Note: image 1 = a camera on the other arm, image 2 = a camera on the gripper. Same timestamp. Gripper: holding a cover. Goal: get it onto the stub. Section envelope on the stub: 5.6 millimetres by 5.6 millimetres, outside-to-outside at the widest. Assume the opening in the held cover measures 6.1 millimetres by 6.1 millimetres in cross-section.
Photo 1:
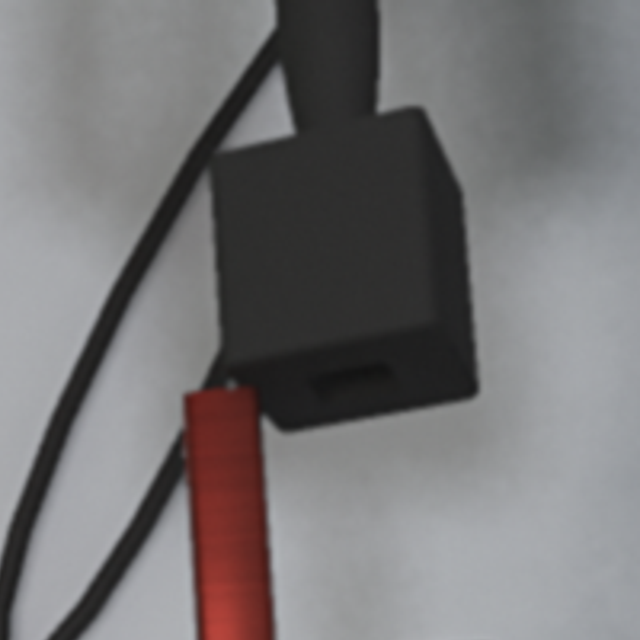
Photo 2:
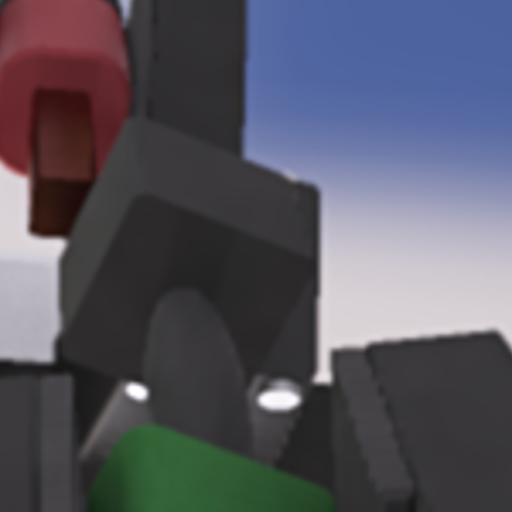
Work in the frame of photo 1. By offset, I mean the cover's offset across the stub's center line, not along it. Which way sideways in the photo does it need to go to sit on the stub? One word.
left
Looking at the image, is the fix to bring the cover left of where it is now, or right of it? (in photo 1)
The fix is to bring it left.
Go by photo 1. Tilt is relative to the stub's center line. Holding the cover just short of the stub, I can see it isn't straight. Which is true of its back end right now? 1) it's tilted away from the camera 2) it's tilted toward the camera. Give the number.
2
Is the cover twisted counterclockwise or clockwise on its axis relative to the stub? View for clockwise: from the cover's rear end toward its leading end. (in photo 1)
clockwise
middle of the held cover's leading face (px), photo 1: (354, 384)
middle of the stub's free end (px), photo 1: (220, 404)
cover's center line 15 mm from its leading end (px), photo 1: (340, 189)
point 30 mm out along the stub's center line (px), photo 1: (197, 33)
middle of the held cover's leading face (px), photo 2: (174, 223)
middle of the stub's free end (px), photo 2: (62, 209)
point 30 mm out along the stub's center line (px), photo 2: (67, 365)
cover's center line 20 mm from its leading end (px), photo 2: (188, 333)
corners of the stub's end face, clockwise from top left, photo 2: (32, 175), (98, 181), (91, 242), (26, 237)
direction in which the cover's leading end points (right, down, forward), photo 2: [0.05, -0.54, 0.84]
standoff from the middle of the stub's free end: 0.8 mm
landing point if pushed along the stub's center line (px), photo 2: (173, 220)
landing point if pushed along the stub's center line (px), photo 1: (354, 393)
